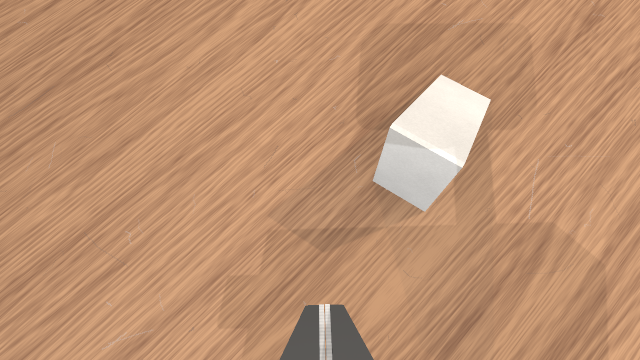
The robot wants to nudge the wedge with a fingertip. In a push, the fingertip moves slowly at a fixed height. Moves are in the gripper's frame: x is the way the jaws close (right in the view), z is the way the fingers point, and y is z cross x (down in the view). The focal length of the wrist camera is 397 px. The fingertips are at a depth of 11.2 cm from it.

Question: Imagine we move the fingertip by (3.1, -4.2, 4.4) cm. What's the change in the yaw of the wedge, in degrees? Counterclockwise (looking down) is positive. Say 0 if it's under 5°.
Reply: -8
